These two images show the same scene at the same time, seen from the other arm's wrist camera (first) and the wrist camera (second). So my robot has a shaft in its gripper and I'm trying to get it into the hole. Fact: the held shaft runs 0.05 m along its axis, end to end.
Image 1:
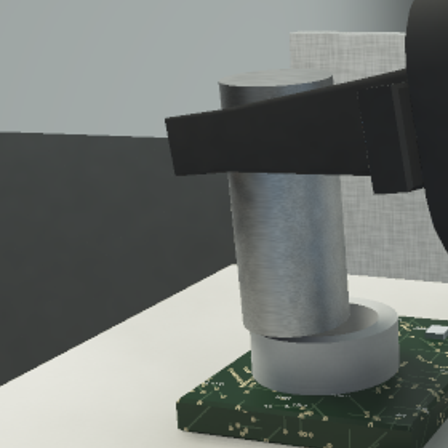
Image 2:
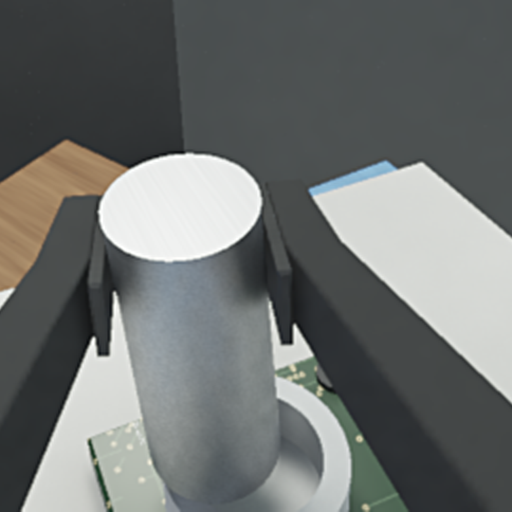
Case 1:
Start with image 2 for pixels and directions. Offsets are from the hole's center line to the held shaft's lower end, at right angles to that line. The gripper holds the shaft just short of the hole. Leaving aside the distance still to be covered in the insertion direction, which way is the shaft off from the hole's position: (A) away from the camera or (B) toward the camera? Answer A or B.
A
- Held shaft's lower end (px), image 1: [296, 317]
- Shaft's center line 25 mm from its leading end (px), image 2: [198, 332]
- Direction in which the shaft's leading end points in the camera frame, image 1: [0.03, 0.96, 0.29]
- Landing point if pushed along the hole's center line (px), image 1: [297, 324]
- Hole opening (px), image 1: [324, 318]

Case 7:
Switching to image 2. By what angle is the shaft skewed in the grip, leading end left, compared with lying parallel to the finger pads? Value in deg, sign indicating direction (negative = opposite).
-3

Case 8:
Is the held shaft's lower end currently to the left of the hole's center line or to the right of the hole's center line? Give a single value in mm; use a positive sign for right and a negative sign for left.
-6.4

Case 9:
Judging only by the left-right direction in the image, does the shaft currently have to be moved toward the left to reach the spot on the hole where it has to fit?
No
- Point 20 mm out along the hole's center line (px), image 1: [320, 226]
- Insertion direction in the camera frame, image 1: [0.00, 0.97, 0.25]

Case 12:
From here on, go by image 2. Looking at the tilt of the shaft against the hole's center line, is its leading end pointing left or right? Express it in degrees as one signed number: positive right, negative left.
3

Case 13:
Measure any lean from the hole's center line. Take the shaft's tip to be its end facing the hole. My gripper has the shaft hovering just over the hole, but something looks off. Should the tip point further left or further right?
Further left.
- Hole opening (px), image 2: [253, 451]
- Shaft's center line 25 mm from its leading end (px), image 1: [286, 201]
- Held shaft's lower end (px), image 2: [213, 438]
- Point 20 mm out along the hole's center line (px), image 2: [250, 368]
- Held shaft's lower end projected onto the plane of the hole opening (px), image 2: [214, 444]

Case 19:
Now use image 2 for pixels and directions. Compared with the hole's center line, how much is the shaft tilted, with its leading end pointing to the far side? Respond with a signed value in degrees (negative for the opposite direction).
0

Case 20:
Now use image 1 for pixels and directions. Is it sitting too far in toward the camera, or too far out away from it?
Too far in toward the camera

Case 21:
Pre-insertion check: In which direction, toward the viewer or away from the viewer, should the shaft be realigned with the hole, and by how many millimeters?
Away from the viewer, 3.3 mm

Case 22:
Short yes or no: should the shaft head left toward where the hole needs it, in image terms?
No

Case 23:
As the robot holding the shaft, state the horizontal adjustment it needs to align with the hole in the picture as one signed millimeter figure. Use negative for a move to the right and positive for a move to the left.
-5.7 mm
